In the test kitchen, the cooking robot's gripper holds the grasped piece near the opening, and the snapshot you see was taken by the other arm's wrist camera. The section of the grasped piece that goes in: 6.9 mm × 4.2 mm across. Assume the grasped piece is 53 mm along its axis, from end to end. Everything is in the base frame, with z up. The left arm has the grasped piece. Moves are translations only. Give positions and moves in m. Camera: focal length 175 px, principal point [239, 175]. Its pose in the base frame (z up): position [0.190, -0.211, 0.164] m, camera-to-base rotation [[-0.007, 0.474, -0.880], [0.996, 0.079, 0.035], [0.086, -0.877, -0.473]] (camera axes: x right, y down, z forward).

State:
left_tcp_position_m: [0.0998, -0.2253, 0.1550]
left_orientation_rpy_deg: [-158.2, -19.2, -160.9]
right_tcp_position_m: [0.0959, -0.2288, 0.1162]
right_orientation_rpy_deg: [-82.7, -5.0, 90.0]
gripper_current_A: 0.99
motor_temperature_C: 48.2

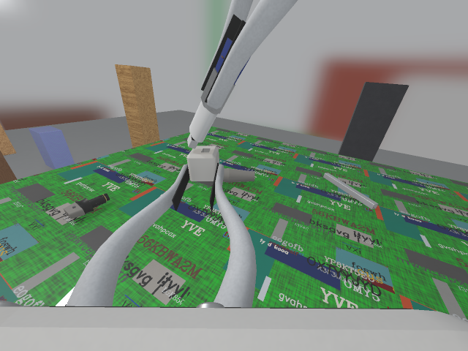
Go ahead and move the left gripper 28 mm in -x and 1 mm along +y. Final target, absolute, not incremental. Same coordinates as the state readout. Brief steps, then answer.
Now at [0.0998, -0.2253, 0.1550]
Move by [-0.0280, 0.0010, 0.0000]
x: 0.0998 - 0.0280 = 0.0718
y: -0.2253 + 0.0010 = -0.2243
z: 0.1550 + 0.0000 = 0.1550
Answer: [0.0718, -0.2243, 0.1550]
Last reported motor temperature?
48.2 C
